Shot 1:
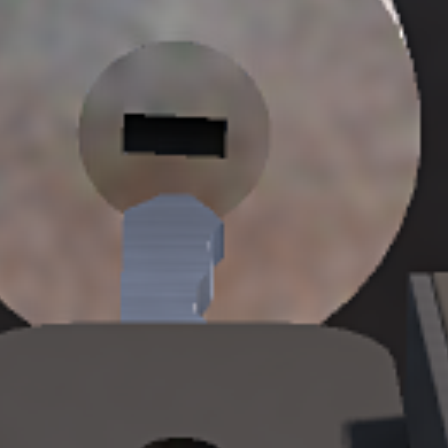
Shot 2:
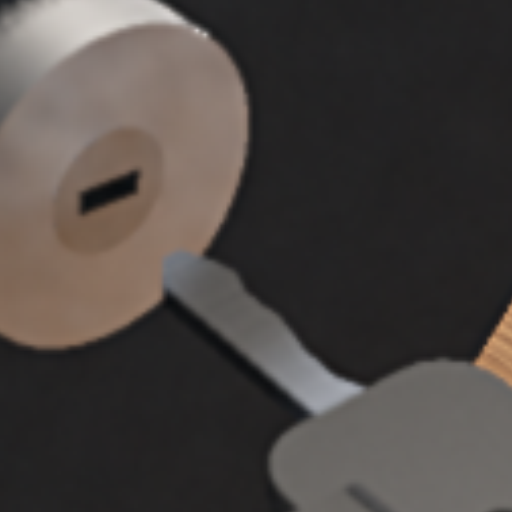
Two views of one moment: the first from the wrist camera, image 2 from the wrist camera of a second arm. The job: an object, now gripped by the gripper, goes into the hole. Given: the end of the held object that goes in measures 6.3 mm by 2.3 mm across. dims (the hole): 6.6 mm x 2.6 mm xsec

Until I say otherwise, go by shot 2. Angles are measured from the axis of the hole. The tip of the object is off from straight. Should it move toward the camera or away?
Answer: away

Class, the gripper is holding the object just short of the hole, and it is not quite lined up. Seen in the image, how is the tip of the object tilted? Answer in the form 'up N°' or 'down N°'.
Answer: up 2°

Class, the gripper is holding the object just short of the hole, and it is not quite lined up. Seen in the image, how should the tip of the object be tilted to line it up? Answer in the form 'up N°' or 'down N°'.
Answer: down 2°

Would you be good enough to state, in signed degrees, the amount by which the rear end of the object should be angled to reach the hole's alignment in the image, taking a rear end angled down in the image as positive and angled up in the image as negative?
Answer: -2°

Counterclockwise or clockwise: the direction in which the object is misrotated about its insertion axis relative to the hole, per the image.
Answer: counterclockwise

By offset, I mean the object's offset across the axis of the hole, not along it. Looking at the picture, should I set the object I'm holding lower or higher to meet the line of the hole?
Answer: higher

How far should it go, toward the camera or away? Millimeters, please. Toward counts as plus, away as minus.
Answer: +2.0 mm

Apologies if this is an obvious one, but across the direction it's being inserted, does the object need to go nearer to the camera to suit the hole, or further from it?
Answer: nearer

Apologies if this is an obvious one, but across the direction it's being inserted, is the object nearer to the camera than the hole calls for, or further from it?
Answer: further
